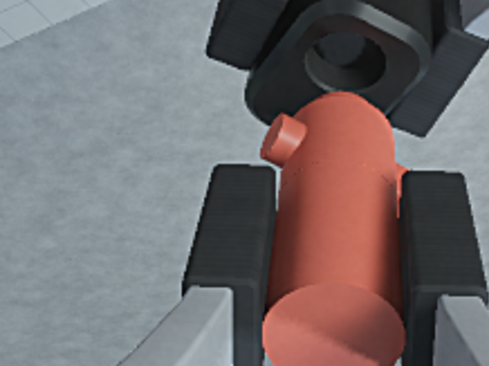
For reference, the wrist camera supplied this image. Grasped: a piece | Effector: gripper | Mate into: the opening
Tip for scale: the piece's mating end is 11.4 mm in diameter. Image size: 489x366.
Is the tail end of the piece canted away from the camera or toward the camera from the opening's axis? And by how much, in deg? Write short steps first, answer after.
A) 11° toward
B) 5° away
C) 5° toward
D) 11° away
Leading end at [340, 120]
30 mm back along its center line: [335, 259]
If it were straight, that would be at [321, 289]
The difference has a component of 28.0 px toward the camera
At about 4.72 px/mm, that's 28.0 / 4.72 = 5.9 mm
Its tail end leans asin(5.9 / 30) = 11° that way, so its leading end points away from the camera
Final answer: A
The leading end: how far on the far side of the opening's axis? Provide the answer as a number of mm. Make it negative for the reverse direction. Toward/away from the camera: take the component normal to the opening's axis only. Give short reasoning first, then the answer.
Leading end at [340, 120], opening at [346, 64]
Gap along the axis ≈ 6.2 mm
Pushed straight in, it lands at [343, 92]
Its miss has a component of 28.2 px away from the camera
Scale that way ≈ 4.57 px/mm
Offset = 28.2 / 4.57 = 6.2 mm
Final answer: 6.2
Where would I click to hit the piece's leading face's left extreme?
[305, 117]
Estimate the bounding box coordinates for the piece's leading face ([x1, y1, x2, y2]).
[306, 91, 374, 148]
